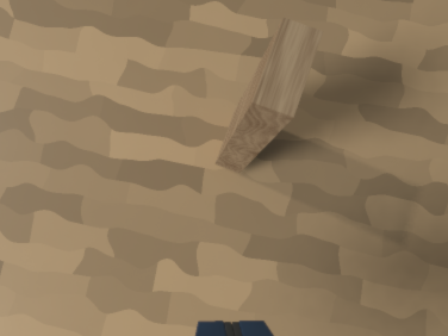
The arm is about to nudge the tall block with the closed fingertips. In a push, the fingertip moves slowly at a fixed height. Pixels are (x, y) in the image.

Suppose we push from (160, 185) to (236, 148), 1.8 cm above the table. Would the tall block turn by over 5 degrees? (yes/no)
yes

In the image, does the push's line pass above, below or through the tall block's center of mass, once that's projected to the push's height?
Below it

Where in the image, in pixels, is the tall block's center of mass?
(256, 113)

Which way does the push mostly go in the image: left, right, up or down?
right
